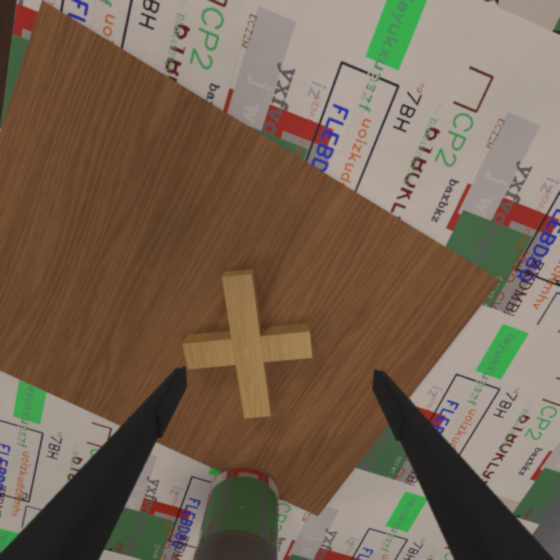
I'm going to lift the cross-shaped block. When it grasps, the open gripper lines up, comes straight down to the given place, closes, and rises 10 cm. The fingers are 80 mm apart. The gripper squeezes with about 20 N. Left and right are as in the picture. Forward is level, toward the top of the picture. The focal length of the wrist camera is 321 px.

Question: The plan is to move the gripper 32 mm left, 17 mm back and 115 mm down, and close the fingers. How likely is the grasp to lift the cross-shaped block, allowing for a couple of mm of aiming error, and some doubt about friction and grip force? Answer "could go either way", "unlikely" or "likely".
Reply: likely
